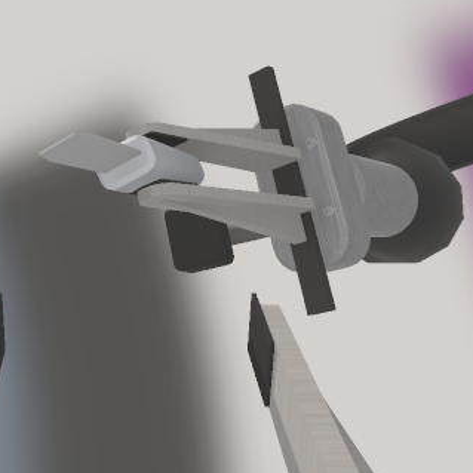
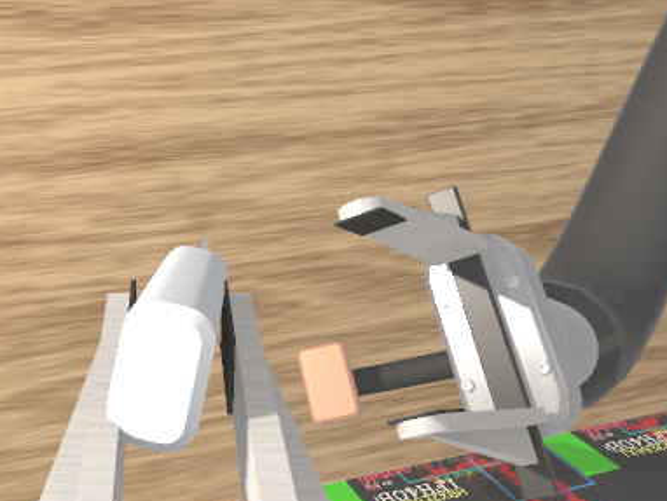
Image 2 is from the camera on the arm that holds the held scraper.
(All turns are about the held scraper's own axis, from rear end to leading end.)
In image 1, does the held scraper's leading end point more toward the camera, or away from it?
toward
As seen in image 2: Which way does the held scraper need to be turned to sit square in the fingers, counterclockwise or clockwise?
counterclockwise
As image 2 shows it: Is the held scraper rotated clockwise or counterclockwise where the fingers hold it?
clockwise
